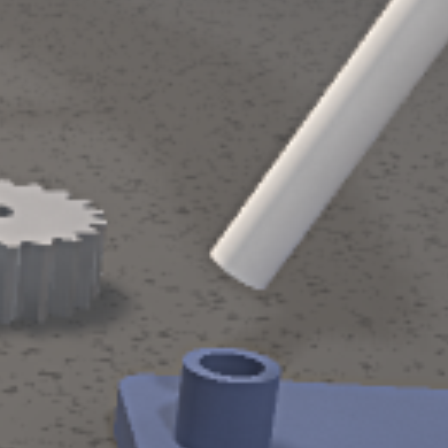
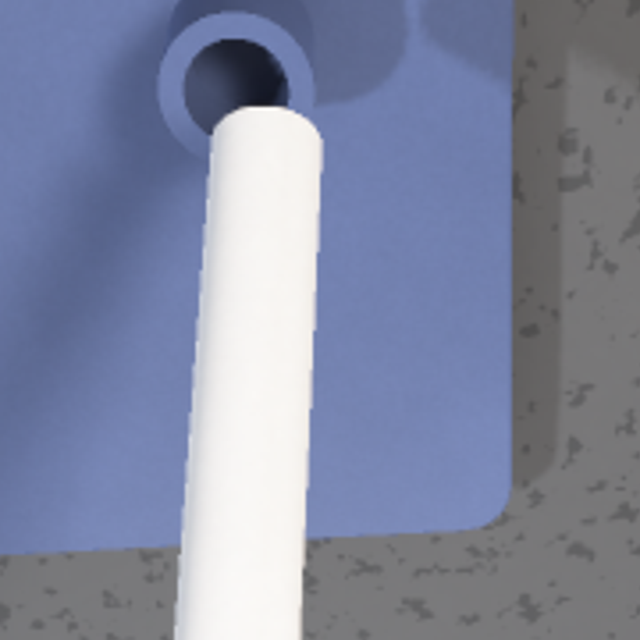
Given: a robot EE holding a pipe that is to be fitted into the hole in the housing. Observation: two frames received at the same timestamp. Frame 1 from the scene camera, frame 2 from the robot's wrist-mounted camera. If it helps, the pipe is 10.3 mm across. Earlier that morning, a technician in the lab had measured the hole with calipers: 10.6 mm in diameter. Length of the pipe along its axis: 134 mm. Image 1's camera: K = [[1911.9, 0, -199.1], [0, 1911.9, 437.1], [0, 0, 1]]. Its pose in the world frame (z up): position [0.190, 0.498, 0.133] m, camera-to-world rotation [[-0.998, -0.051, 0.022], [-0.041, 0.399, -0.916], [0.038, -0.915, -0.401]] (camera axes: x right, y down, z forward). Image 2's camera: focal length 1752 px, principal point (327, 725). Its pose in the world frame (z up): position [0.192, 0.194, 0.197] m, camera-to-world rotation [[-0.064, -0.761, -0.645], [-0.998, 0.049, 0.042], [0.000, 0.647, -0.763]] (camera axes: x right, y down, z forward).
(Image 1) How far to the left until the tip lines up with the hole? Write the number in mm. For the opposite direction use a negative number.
-1
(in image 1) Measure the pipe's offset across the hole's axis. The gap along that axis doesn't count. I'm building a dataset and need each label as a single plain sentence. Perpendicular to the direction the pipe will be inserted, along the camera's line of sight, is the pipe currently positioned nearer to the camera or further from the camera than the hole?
It is positioned further from the camera.
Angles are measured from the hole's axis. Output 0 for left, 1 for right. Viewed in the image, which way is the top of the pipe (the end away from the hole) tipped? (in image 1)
1
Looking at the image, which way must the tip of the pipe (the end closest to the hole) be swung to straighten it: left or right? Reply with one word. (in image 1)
right
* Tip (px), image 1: (237, 270)
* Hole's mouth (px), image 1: (231, 364)
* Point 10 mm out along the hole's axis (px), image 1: (240, 306)
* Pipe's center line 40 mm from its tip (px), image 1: (392, 58)
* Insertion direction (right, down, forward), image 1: [-0.04, 0.92, 0.40]
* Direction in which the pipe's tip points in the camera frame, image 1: [-0.49, 0.76, 0.42]
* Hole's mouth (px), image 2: (236, 92)
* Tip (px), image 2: (266, 145)
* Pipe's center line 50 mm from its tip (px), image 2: (237, 630)
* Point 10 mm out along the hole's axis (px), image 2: (232, 131)
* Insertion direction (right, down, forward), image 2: [0.00, -0.65, 0.76]
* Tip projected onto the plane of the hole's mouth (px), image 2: (270, 86)
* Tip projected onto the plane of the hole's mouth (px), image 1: (226, 357)
